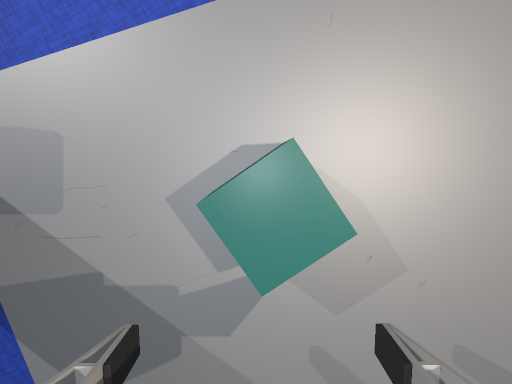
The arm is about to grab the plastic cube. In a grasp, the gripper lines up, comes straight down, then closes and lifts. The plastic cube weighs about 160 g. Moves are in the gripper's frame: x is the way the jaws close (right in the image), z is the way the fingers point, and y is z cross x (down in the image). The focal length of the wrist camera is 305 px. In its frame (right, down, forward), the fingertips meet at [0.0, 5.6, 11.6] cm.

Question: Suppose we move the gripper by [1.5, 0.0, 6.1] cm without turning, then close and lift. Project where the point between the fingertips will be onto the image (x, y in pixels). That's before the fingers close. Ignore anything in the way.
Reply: [282, 276]

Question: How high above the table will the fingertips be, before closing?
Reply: 3.3 cm

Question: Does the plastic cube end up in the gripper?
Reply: No

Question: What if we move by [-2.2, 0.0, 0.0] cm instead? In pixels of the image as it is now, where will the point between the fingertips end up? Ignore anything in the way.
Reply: [198, 338]
